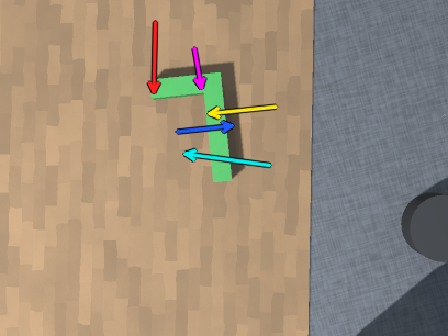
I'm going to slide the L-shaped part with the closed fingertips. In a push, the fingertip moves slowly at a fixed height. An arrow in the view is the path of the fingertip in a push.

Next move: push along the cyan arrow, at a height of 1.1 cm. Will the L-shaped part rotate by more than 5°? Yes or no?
Yes
